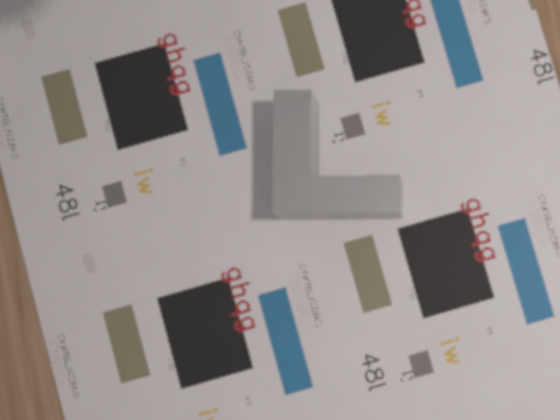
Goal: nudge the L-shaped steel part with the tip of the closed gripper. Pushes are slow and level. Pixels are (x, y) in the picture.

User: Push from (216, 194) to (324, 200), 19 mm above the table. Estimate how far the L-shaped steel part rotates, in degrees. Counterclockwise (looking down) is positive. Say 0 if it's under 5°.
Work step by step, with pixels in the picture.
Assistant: In the picture, it goes mostly right.
The center of mass is at (322, 173).
The push's line passes below the center of mass.
Pushing right, below the center of mass, turns it counterclockwise.
Answer: 40
